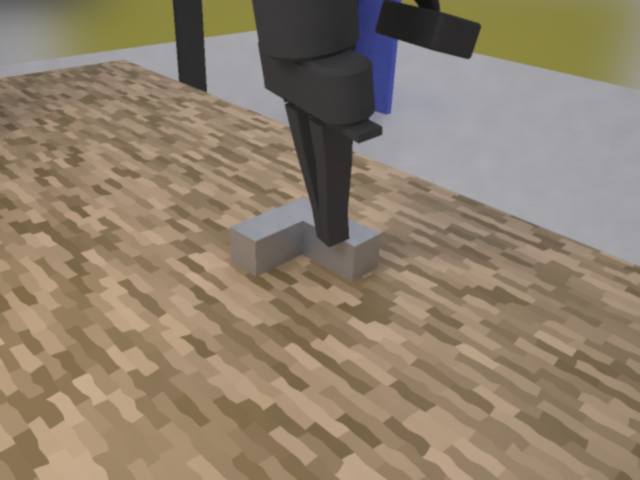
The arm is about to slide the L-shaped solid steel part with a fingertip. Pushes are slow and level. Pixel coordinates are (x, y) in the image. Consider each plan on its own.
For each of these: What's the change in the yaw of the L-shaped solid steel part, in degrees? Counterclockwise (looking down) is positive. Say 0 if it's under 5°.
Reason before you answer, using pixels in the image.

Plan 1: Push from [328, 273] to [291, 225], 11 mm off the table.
Center of mass: [304, 238]
Looking along the push, its line passes 1 mm right of the center of mass.
The fingertip meets that side 67° from head-on, so it slides along it, and the force ends up left of the center of mass.
That turns it clockwise.
Answer: -19

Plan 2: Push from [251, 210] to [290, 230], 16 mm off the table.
Center of mass: [304, 238]
The line of the push goes through the center of mass.
That leaves almost no lever to turn it.
Answer: 0

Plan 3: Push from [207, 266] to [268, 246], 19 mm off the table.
Center of mass: [304, 238]
Looking along the push, its line passes 1 mm right of the center of mass.
That leaves almost no lever to turn it.
Answer: 0

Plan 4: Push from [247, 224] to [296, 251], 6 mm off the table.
Center of mass: [304, 238]
Looking along the push, its line passes 7 mm right of the center of mass.
Pushing on the right turns it counterclockwise.
Answer: 13

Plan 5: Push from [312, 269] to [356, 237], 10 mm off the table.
Center of mass: [304, 238]
Looking along the push, its line passes 26 mm right of the center of mass.
Pushing on the right turns it counterclockwise.
Answer: 50

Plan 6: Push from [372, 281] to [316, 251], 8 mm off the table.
Center of mass: [304, 238]
Looking along the push, its line passes 1 mm right of the center of mass.
That leaves almost no lever to turn it.
Answer: 0
